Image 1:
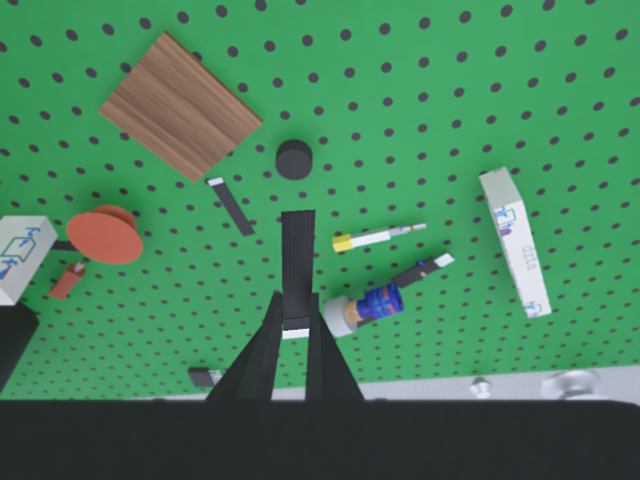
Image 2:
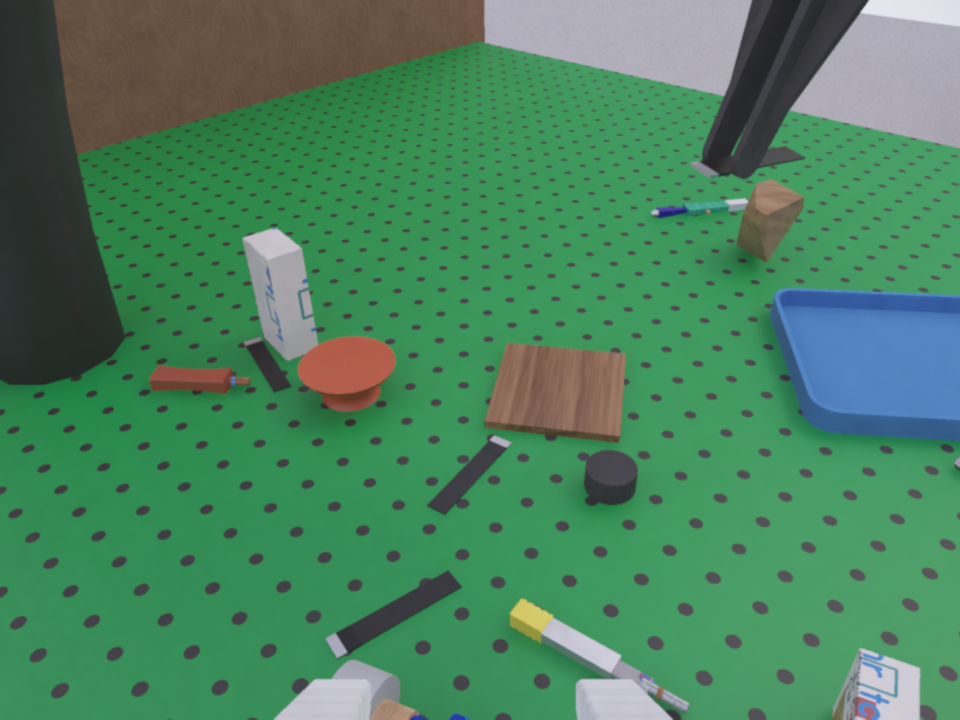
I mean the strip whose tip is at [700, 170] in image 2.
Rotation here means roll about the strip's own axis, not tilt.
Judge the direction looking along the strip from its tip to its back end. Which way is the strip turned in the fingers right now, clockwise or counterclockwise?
clockwise
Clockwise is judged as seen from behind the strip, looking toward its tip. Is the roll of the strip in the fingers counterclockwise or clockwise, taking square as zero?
counterclockwise
